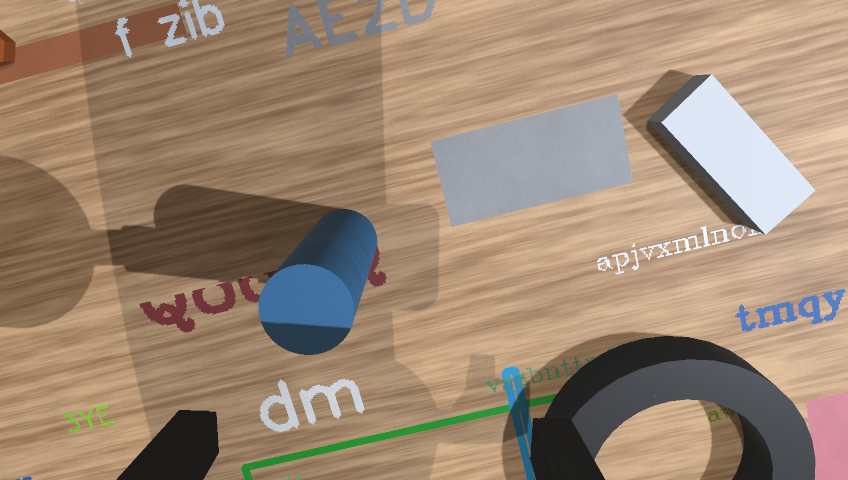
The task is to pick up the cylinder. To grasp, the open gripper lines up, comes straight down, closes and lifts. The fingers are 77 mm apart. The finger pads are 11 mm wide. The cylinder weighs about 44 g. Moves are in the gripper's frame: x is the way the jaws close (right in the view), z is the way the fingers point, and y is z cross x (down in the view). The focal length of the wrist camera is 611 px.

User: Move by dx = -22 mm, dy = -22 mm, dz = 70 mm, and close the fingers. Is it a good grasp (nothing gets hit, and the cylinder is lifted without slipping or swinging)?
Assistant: Yes.
